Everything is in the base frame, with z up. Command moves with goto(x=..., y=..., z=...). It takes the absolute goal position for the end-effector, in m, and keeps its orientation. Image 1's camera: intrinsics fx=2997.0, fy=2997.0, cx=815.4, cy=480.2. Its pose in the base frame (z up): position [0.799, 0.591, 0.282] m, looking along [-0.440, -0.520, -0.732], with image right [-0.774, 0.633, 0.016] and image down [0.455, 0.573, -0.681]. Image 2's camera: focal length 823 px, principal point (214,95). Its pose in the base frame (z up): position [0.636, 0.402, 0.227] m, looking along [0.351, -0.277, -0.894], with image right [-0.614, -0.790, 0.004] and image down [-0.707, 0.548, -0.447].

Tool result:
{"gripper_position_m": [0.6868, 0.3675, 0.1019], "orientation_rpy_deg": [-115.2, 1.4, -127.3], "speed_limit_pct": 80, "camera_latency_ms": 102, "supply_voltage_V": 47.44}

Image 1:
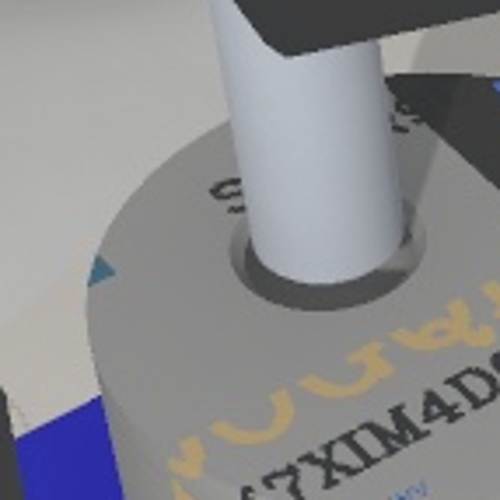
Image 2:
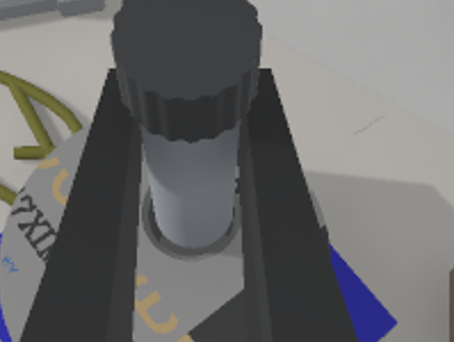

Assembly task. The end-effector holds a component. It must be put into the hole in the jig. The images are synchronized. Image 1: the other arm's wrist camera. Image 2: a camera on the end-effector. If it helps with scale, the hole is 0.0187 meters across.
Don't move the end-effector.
goto(x=0.6868, y=0.3675, z=0.1019)
